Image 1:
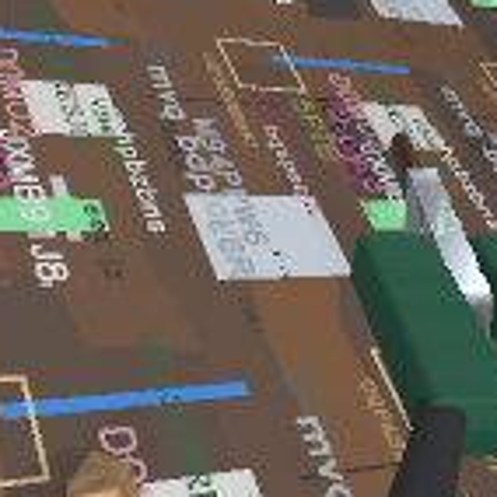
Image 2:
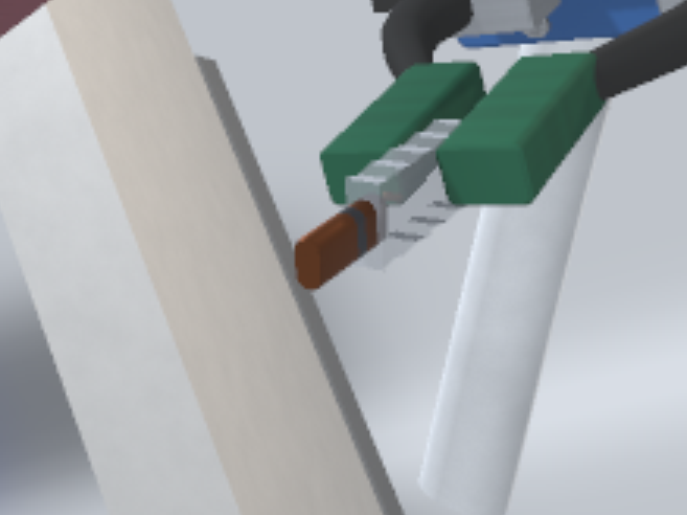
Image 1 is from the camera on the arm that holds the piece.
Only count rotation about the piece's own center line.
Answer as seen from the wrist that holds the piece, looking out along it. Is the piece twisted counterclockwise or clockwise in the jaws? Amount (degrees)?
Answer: 9° counterclockwise
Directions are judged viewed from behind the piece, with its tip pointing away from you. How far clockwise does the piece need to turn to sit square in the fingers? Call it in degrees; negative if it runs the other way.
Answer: +9
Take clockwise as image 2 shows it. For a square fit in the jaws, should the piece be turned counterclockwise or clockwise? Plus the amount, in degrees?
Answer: 9° counterclockwise
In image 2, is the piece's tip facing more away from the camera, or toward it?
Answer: toward
